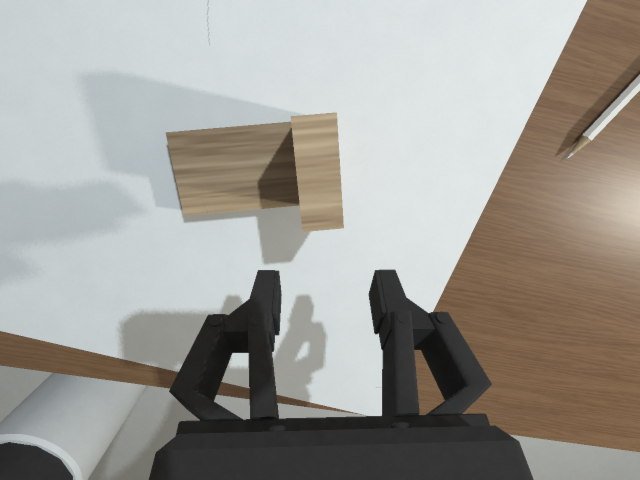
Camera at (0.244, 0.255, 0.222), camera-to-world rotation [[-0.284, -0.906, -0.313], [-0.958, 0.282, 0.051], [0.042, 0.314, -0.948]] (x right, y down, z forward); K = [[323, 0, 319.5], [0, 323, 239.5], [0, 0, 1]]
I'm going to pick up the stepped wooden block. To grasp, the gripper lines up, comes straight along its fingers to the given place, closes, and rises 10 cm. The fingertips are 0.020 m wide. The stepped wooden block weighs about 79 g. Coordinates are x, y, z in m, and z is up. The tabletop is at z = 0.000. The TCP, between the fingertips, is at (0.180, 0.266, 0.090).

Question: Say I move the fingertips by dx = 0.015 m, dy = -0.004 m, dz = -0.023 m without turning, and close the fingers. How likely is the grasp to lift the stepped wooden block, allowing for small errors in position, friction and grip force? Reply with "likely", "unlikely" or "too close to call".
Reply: likely

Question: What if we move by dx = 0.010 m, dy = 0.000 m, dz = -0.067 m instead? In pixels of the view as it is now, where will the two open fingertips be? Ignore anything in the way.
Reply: (283, 223) and (347, 223)

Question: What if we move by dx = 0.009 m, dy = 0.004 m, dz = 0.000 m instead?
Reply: (265, 267) and (357, 267)

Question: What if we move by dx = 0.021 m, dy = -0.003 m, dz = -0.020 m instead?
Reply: (275, 225) and (359, 225)

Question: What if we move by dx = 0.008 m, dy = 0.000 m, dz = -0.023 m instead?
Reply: (278, 249) and (358, 248)
